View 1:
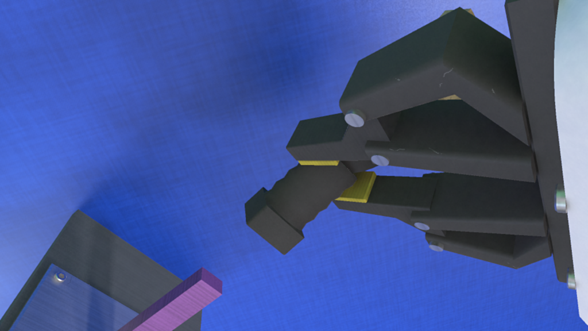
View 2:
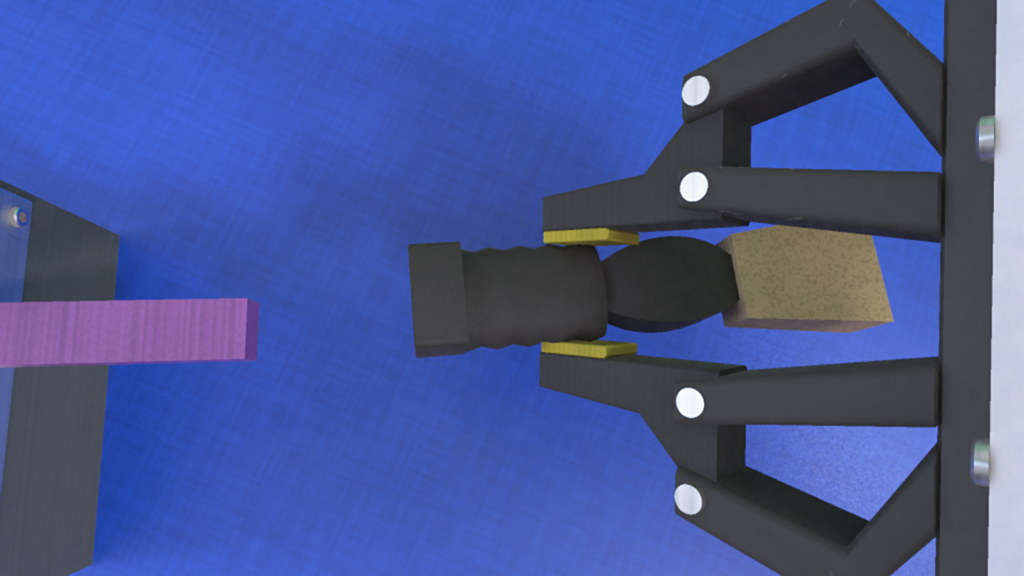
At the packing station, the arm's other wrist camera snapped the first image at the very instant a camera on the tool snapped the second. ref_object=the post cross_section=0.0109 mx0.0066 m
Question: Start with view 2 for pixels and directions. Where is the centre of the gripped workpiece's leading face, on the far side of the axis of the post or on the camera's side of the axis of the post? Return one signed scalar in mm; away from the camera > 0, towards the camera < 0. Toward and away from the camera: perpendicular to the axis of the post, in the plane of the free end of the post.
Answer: 0.9
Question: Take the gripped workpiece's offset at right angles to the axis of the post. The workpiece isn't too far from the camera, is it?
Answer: Yes, it is.
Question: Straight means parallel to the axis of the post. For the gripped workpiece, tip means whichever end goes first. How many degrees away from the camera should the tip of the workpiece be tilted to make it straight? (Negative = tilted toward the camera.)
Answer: 4°
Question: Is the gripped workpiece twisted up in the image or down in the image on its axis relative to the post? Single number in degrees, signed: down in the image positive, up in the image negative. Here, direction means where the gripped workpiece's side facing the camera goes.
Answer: -4
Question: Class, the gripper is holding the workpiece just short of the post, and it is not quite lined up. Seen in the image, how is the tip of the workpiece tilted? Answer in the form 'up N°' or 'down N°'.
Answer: down 3°
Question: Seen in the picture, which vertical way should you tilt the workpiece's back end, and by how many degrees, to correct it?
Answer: Down, 3°
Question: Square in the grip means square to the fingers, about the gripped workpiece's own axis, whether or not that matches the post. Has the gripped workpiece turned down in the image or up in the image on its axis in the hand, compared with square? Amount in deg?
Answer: up, 14°
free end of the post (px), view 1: [212, 280]
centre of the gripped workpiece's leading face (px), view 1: [263, 229]
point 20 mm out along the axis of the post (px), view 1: [252, 250]
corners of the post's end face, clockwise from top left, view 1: [202, 266], [222, 281], [222, 294], [201, 279]
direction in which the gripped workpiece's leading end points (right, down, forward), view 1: [-0.73, 0.67, 0.13]
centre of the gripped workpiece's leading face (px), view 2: [411, 303]
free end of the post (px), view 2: [252, 330]
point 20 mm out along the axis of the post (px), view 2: [362, 327]
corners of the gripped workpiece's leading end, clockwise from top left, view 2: [407, 242], [409, 265], [415, 359], [414, 347]
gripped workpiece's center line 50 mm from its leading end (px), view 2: [660, 286]
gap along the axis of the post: 29.1 mm
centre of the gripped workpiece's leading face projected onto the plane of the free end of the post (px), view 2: [253, 306]
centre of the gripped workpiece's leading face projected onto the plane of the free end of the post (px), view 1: [203, 273]
